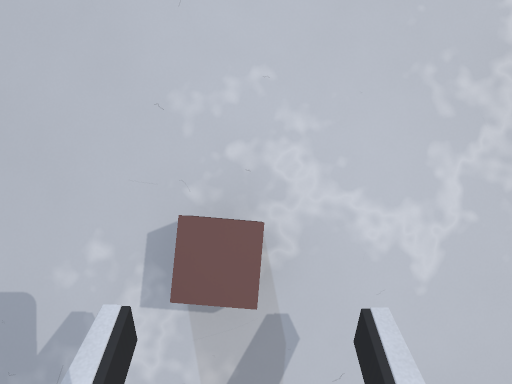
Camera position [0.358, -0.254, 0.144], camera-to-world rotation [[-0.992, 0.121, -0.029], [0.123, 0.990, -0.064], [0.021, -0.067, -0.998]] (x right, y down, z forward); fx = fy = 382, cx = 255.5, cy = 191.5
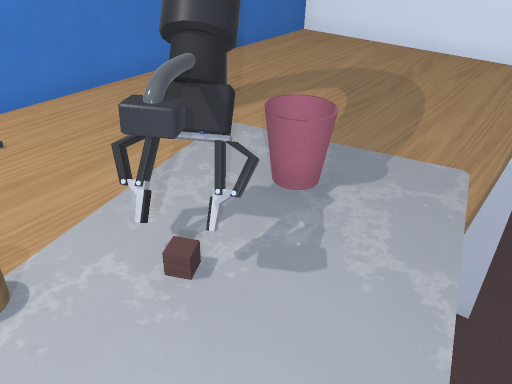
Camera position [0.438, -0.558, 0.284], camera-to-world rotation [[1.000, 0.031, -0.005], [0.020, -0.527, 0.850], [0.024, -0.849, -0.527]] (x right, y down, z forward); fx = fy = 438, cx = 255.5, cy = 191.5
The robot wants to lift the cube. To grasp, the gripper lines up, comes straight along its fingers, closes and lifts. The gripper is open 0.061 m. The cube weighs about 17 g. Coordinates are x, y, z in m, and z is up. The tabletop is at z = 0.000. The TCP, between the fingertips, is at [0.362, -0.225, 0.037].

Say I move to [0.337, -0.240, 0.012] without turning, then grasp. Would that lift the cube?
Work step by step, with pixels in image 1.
Open fingertips: [222, 252] and [399, 254]
Their height above the table: 0.012 m
Way in: a finger hits the cube at [217, 305].
Answer: No.

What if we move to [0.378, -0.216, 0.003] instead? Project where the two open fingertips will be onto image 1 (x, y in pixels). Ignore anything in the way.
[117, 328] and [287, 330]

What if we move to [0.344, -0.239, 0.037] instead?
[194, 263] and [412, 266]

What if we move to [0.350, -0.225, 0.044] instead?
[170, 324] and [406, 326]

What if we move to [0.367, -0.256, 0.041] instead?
[96, 213] and [324, 216]
